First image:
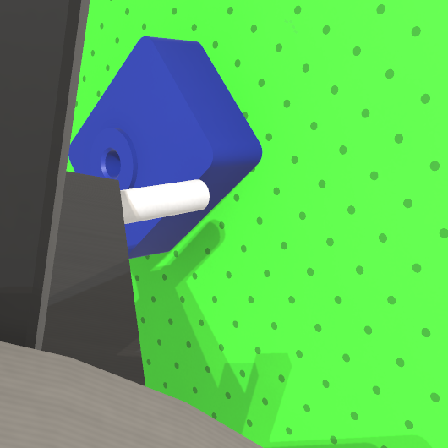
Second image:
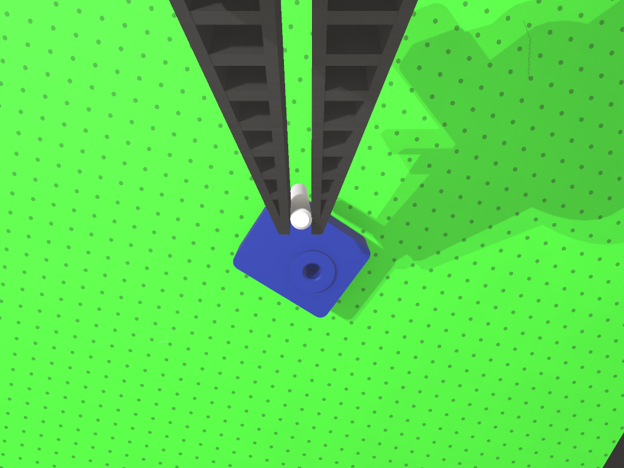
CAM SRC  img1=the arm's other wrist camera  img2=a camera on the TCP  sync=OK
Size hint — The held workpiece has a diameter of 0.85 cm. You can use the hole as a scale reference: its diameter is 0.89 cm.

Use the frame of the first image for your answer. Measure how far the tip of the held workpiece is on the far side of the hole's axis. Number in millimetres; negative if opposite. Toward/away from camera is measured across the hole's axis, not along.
-43
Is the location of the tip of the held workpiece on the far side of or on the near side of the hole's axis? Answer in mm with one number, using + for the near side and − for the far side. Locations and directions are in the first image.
43
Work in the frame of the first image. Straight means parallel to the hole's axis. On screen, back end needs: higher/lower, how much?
Higher, 2°
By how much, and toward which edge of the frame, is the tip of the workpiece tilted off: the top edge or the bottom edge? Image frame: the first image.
2° toward the top edge
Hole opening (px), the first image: (110, 164)
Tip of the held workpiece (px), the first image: (201, 194)
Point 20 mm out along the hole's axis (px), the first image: (58, 167)
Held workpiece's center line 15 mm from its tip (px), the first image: (160, 201)
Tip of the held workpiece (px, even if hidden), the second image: (298, 191)
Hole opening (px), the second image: (312, 272)
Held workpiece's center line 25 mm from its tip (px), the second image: (299, 202)
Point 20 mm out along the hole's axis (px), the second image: (312, 287)
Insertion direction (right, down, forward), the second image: [0.00, -0.30, 0.95]
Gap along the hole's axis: 1 mm
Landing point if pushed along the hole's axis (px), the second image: (298, 190)
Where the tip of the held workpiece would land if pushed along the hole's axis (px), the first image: (205, 193)
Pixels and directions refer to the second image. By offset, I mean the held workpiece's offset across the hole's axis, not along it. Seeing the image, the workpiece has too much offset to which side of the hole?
The left
